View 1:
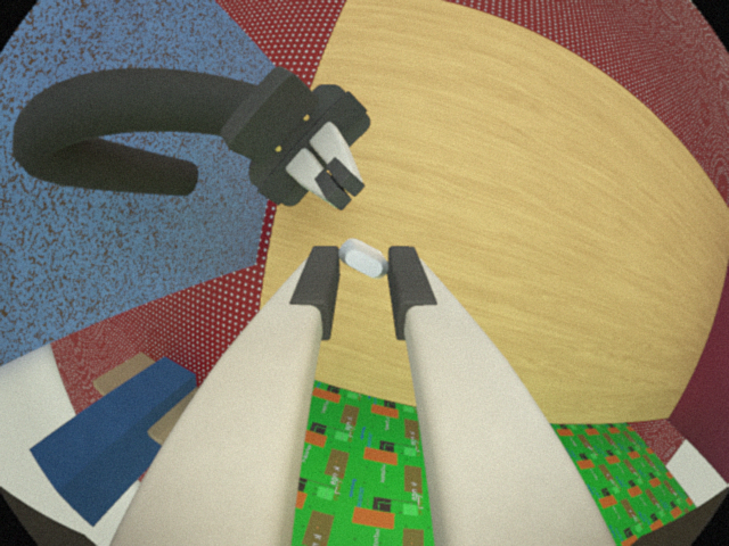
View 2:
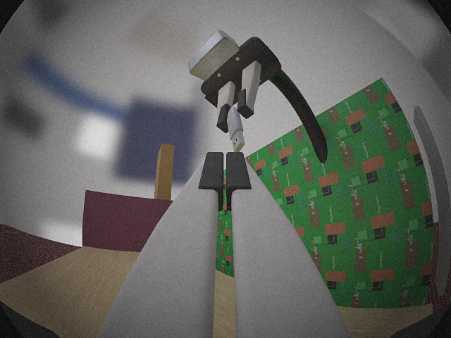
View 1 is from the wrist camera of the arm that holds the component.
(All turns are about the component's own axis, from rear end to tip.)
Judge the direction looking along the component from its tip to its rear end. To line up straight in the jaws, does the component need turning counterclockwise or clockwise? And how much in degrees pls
clockwise, 27°

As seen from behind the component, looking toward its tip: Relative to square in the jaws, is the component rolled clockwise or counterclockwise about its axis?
clockwise
